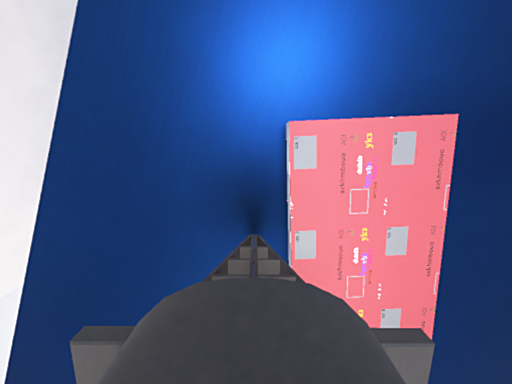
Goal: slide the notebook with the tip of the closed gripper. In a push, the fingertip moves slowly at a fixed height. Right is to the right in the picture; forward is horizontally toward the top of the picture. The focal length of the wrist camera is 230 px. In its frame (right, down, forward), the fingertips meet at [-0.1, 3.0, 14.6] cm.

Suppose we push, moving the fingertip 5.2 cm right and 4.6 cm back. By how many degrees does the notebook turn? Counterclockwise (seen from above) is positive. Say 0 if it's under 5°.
22
